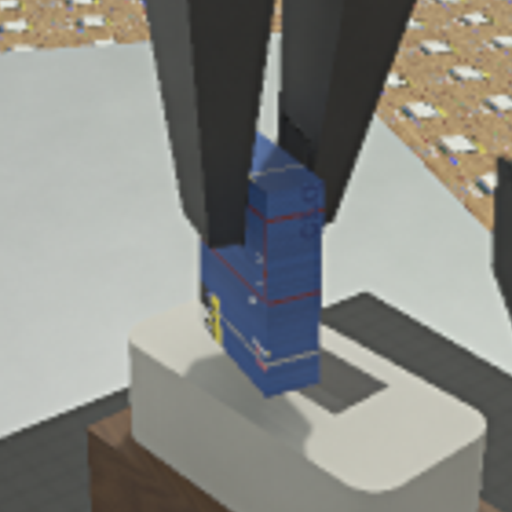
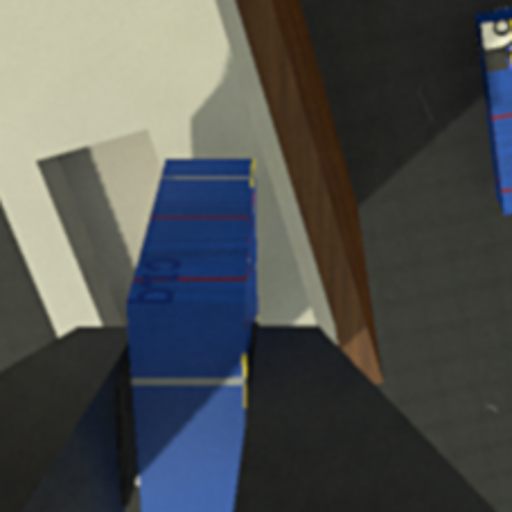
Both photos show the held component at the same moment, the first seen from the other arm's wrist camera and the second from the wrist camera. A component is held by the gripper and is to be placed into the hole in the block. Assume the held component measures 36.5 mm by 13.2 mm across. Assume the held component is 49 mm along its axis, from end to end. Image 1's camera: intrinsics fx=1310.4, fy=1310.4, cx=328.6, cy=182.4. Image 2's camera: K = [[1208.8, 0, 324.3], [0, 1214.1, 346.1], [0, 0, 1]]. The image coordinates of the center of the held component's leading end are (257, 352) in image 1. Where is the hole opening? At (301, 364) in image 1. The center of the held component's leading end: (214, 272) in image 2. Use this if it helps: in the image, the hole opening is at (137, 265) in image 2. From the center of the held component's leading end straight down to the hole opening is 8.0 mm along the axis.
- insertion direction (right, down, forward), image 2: [-0.03, -0.45, 0.89]
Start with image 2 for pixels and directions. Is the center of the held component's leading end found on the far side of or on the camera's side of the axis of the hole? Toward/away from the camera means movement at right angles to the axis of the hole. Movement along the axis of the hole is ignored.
camera's side
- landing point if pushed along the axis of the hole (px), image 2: (217, 252)
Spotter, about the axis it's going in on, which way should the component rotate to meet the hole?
Counterclockwise
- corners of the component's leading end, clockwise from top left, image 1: (200, 322), (249, 310), (319, 383), (266, 398)
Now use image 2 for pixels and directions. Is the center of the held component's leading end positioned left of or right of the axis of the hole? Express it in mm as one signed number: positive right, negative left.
+12.0
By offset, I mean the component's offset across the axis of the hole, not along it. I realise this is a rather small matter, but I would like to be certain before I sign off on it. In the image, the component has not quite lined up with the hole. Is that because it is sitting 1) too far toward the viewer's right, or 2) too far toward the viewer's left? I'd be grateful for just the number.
1
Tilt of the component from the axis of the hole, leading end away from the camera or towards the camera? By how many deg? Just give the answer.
1 deg towards
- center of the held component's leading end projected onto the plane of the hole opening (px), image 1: (257, 381)
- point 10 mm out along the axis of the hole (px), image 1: (302, 328)
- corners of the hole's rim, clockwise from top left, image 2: (35, 160), (147, 128), (230, 361), (127, 388)
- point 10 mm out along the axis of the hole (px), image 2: (129, 291)
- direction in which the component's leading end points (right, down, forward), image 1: [-0.02, 0.91, 0.41]
